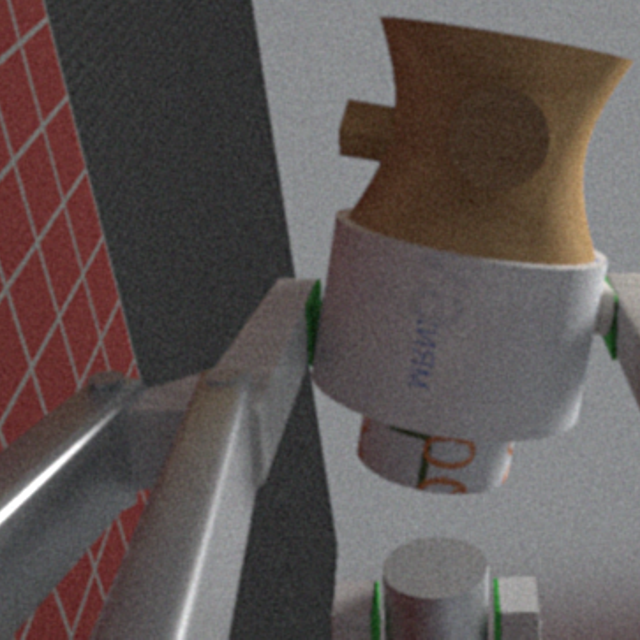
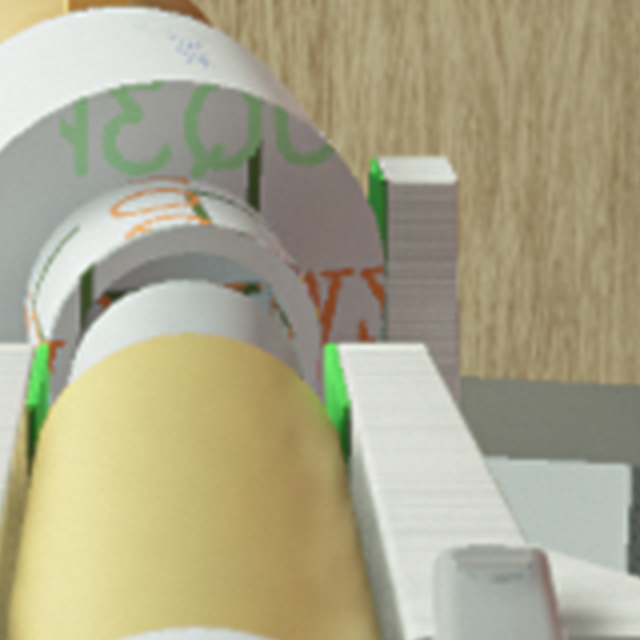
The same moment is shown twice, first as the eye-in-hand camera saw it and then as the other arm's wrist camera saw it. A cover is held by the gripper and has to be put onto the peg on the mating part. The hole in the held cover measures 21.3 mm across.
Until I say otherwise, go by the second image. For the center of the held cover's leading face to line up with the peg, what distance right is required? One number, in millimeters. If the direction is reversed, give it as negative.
0
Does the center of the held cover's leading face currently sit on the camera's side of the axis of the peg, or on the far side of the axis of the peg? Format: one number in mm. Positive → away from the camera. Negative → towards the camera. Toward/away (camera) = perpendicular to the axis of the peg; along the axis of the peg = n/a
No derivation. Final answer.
+4
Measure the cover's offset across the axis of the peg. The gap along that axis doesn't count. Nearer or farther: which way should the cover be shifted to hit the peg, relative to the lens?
Nearer
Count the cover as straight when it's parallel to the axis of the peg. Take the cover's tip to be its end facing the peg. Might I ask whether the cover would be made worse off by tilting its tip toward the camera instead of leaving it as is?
No
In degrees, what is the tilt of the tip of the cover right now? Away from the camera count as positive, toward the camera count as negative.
+6°
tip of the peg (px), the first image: (435, 566)
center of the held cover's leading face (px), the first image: (432, 461)
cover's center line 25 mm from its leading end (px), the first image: (456, 326)
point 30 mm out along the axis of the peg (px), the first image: (431, 418)
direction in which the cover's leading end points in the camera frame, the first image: [-0.17, 0.98, 0.13]
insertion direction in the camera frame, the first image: [0.01, 0.97, 0.24]
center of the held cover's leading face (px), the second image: (185, 357)
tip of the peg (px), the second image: (187, 393)
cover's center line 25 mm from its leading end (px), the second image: (140, 263)
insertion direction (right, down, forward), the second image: [0.00, 0.25, -0.97]
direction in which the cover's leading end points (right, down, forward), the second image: [0.18, 0.34, -0.92]
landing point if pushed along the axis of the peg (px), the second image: (186, 442)
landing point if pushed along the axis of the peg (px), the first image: (434, 580)
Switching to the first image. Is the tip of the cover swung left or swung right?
It's swung left.
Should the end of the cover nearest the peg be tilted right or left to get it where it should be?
right
